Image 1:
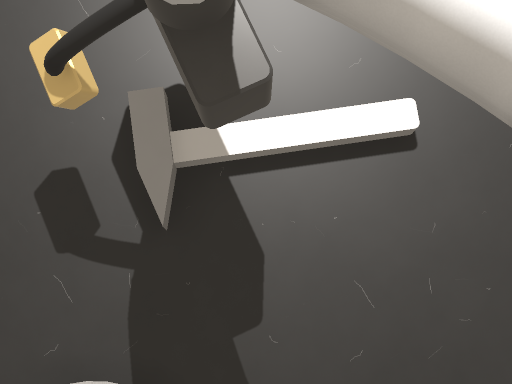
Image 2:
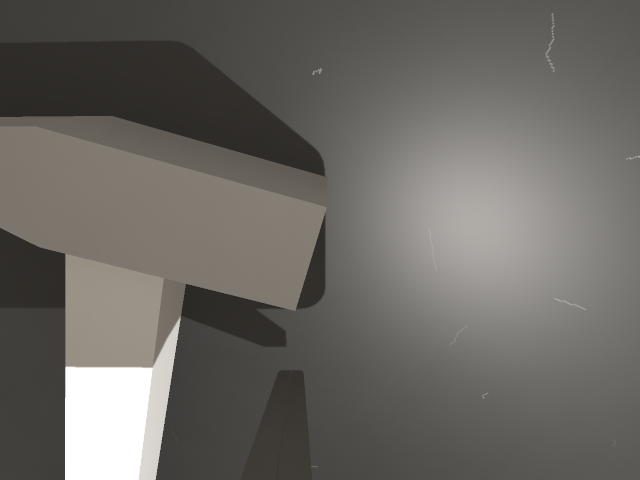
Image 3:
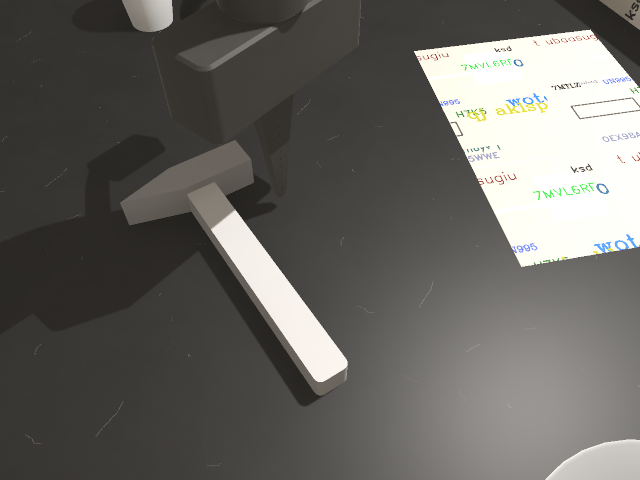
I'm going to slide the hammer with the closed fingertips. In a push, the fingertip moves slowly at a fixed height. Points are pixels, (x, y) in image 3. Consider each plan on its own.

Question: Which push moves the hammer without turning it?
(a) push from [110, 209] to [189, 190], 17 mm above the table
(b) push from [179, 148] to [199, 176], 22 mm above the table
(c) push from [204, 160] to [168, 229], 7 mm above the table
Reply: (b)

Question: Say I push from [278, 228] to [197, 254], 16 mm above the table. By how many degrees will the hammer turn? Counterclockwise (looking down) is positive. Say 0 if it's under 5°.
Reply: -34

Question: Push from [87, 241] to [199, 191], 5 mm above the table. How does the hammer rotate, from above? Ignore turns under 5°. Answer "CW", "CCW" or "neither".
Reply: CW

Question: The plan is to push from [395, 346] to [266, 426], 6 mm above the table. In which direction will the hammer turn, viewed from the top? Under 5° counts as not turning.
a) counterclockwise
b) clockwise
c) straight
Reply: b

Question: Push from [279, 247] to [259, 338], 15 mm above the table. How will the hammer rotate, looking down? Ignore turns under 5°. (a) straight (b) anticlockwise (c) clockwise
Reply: c

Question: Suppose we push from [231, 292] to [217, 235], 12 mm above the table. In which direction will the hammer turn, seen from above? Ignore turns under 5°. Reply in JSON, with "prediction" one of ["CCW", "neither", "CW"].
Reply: {"prediction": "CCW"}

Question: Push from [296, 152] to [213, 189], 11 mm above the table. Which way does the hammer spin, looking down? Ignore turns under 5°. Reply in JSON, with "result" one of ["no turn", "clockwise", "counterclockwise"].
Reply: {"result": "no turn"}

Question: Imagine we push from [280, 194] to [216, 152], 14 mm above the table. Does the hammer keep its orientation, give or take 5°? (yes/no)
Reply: no

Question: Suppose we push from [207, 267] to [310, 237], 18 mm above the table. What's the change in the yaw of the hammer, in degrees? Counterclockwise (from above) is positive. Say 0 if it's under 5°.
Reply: 34

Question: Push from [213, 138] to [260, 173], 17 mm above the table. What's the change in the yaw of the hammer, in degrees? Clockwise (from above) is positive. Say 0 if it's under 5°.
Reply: 34

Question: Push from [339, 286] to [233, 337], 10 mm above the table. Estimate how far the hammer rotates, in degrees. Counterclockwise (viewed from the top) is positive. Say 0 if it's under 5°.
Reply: -23

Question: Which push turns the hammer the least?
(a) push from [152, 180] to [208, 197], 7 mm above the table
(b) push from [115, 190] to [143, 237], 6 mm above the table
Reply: (a)
